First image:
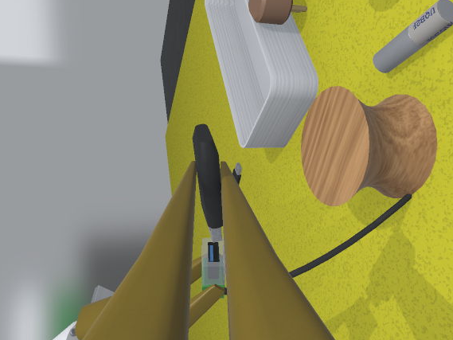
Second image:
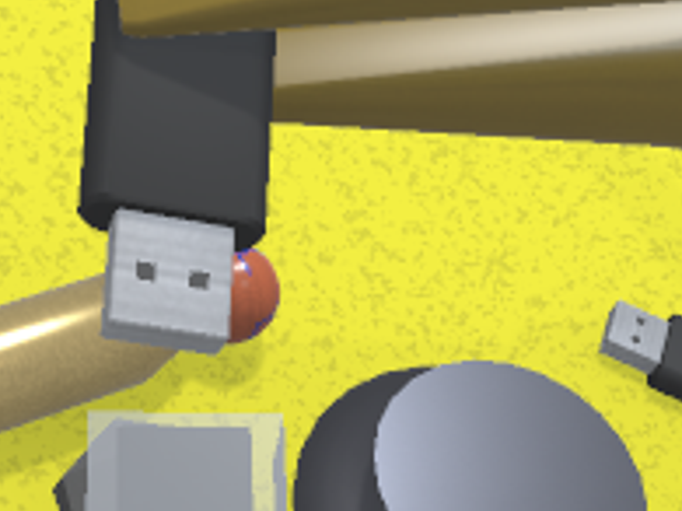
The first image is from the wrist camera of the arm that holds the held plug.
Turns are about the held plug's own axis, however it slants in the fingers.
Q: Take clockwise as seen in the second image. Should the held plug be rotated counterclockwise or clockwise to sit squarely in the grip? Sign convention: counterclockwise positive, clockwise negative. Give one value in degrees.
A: 13
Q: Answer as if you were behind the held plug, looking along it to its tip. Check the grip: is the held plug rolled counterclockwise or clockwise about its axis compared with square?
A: Counterclockwise
